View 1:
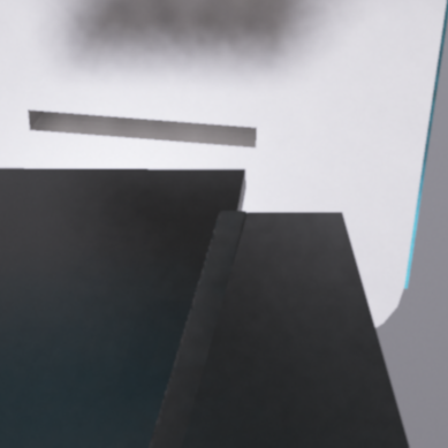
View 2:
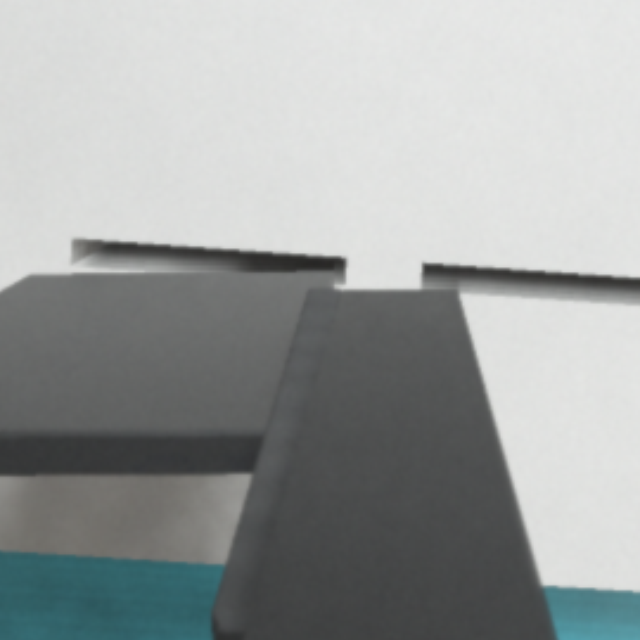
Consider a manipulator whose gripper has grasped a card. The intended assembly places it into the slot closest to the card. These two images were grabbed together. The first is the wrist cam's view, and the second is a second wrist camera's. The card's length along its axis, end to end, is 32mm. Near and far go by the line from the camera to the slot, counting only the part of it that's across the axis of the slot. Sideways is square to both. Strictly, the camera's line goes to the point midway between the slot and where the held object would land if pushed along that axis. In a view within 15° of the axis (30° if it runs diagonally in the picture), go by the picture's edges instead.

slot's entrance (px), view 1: [142, 128]
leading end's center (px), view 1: [122, 176]
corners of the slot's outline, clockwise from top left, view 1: [27, 109], [257, 127], [256, 148], [29, 130]
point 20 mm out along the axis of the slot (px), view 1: [85, 252]
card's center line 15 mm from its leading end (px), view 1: [74, 283]
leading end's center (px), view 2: [183, 285]
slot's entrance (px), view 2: [208, 261]
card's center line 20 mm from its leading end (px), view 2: [97, 368]
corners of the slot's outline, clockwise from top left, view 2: [71, 237], [347, 257], [345, 285], [69, 266]
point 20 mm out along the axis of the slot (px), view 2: [146, 323]
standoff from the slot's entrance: 8.9 mm
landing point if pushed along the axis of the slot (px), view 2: [207, 261]
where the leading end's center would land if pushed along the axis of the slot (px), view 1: [143, 129]
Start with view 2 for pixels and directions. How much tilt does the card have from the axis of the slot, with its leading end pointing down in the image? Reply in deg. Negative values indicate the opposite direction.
-1
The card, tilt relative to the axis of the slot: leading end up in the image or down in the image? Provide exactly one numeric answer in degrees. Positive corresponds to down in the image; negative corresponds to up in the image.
-1
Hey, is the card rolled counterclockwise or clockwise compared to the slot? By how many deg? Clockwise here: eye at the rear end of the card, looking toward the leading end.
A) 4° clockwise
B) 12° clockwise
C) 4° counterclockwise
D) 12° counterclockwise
C
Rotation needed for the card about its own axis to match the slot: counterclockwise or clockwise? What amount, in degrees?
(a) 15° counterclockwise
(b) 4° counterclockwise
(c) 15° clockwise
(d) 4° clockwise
d
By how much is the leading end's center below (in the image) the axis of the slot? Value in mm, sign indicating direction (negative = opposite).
0.0
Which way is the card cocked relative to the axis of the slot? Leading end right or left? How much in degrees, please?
1° right
